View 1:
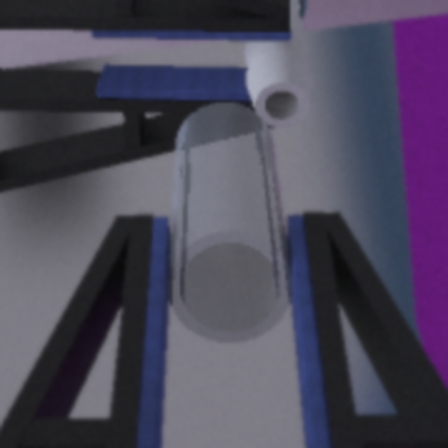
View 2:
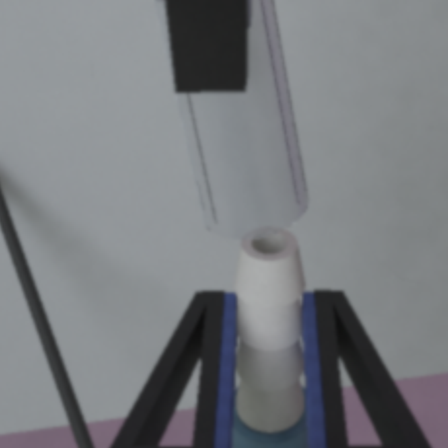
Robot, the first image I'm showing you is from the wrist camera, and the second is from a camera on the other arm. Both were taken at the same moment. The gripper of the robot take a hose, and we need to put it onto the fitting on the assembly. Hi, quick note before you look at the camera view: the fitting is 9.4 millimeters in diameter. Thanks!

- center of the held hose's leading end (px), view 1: (224, 146)
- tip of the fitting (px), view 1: (282, 105)
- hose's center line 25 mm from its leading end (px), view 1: (229, 275)
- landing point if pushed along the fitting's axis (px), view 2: (256, 283)
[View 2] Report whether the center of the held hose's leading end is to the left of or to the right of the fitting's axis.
left
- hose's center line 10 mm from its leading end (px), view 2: (240, 130)
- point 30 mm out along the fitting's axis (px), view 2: (268, 21)
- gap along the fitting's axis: 10 mm
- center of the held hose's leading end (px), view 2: (256, 208)
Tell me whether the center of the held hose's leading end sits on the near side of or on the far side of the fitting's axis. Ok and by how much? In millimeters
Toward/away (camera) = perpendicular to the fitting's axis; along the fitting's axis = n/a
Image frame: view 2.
near side, 8 mm
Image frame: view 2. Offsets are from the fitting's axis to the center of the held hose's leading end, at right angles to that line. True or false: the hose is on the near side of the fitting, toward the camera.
True
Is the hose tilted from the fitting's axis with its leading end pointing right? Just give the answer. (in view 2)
yes
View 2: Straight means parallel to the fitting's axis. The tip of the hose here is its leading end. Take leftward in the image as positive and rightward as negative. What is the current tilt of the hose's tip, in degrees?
-9°
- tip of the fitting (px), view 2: (269, 242)
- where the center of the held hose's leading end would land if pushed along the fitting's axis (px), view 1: (223, 97)
